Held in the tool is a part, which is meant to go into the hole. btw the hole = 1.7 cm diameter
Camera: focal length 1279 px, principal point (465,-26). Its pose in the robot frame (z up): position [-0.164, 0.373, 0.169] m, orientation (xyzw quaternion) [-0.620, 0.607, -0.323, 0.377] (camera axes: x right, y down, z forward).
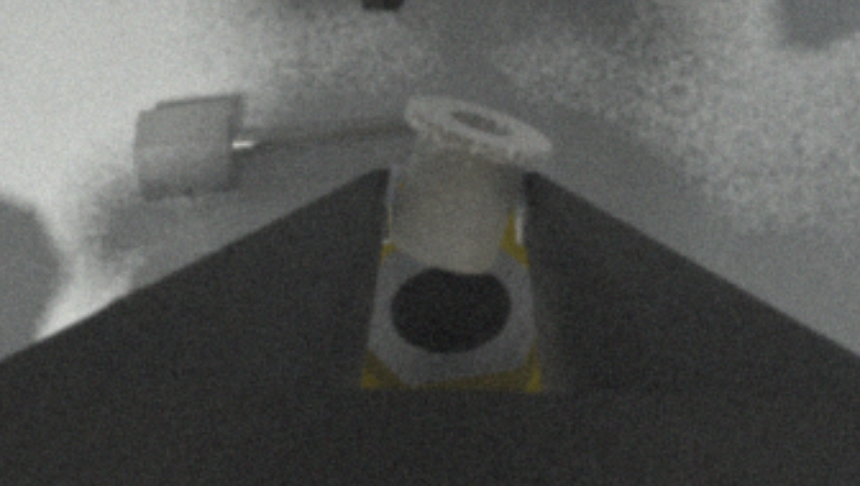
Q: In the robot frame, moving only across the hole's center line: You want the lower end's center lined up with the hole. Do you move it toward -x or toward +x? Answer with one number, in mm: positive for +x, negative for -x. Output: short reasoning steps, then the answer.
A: Move to the right ≈ 0.7 mm, along [0.13, -0.99, 0.00]
Move further from the camera ≈ 1.7 mm, along [0.99, 0.13, 0.00]
x: 0.7 × 0.13 + 1.7 × 0.99 = 1.8 mm
=> 1.8
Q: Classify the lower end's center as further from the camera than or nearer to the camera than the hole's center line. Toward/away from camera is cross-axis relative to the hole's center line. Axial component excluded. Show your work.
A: Lower end at (440,248), hole at (450,307)
Gap along the axis ≈ 12.5 mm
Pushed straight in, it lands at (446,316)
Its miss has a component of 9.3 px nearer to the camera
Scale that way ≈ 5.31 px/mm
Offset = 9.3 / 5.31 = 1.8 mm
=> nearer
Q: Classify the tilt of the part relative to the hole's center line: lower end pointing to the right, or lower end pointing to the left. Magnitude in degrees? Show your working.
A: Lower end at (440,248)
10 mm back along its center line: (462,178)
If it were straight, that would be at (434,189)
The difference has a component of 29.2 px to the right
At about 7.7 px/mm, that's 29.2 / 7.7 = 3.8 mm
Its top leans asin(3.8 / 10) = 22° that way, so its lower end points to the left
=> left, 22°
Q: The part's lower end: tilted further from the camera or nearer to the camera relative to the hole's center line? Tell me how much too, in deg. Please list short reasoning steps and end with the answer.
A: If it were straight, the part would be seen about 48° from end-on
It's seen about 71° from end-on
Its top leans 71 - 48 = 23° further from the camera, so its lower end points nearer to the camera
=> nearer, 23°
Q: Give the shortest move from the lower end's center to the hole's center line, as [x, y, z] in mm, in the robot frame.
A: [1.8, -0.5, 0.0]
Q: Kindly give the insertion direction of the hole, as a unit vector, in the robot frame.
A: [0.00, 0.00, -1.00]
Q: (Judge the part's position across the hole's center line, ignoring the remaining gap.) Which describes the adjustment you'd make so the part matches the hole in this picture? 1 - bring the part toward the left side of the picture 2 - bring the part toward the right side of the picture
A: 2
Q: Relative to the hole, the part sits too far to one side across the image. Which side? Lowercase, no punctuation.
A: left
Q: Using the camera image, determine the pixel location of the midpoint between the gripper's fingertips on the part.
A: (456,184)
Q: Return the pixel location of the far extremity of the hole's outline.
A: (446,264)
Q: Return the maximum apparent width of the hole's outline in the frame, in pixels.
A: 122 px
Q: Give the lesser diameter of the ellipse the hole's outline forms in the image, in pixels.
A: 89 px
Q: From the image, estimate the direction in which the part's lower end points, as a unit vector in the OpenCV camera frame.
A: [-0.30, 0.95, 0.12]
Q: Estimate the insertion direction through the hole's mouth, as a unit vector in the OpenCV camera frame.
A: [0.06, 0.86, 0.51]
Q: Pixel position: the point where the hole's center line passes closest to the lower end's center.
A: (444,238)
